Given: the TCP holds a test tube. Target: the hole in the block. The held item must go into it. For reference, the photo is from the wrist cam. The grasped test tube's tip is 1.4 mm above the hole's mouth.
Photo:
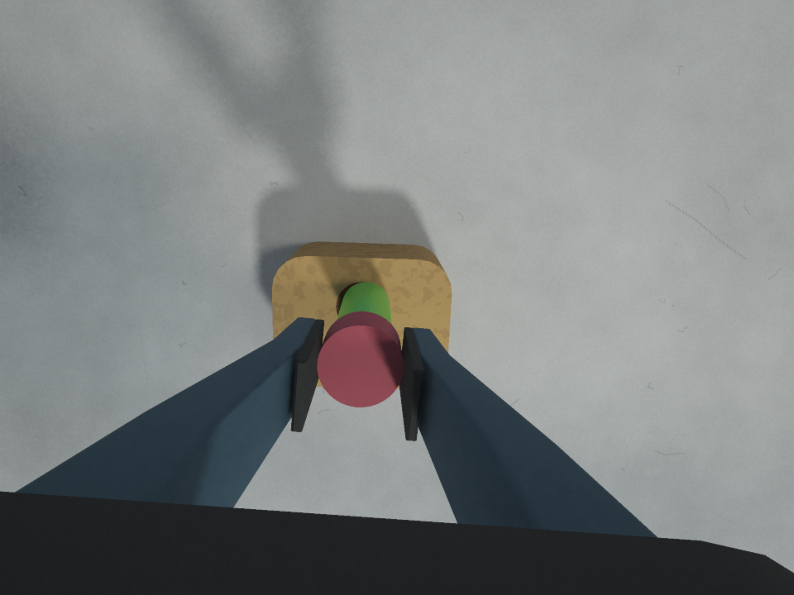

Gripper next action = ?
Tilt the test tube's rear end 2.0° toward the bottom of the picture, pivoting on its tip. Shift the test tube 2 mm to the left and 1 mm toward the bottom of the picture. Then slide it straight in.
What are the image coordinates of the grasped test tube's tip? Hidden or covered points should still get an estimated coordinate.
[366, 304]
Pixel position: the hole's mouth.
[361, 307]
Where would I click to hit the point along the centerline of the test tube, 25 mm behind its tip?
[364, 324]
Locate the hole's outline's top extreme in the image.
[361, 282]
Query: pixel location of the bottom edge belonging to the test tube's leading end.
[366, 325]
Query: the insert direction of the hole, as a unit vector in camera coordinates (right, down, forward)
[-0.02, -0.24, 0.97]
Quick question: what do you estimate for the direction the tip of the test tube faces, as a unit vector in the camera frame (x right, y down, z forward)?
[-0.03, -0.21, 0.98]
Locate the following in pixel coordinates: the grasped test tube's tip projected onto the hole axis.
[361, 308]
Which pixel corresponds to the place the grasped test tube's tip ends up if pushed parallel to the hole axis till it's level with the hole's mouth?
[366, 303]
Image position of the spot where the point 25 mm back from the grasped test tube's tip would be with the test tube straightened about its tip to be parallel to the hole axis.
[363, 327]
